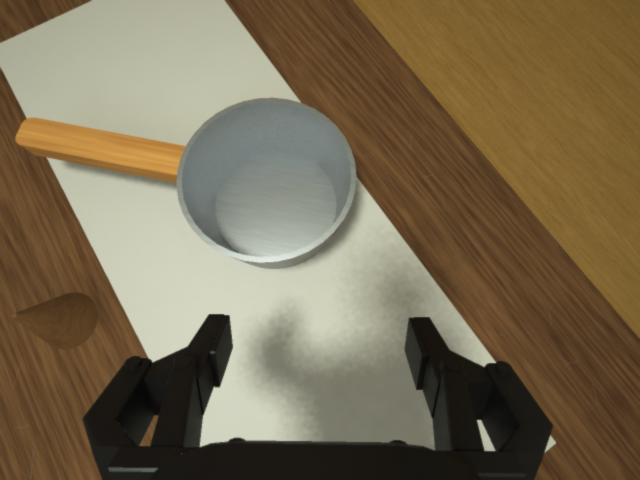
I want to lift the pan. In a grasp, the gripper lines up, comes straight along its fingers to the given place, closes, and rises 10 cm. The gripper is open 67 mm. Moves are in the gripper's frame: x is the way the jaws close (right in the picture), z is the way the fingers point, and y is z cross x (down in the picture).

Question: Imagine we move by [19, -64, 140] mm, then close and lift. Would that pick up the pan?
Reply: No
